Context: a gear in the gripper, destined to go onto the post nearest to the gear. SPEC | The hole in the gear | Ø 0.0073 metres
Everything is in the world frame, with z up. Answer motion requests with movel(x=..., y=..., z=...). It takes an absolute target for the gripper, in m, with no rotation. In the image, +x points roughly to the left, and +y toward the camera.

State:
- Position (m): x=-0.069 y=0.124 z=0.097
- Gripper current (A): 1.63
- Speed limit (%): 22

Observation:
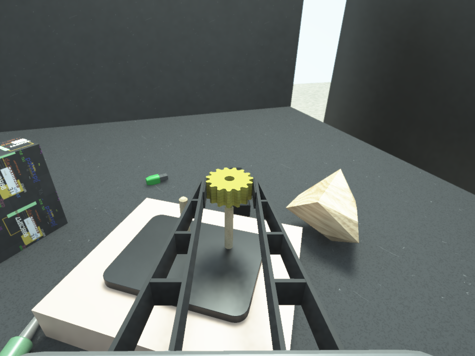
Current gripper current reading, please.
1.63 A

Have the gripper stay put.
movel(x=-0.069, y=0.124, z=0.097)
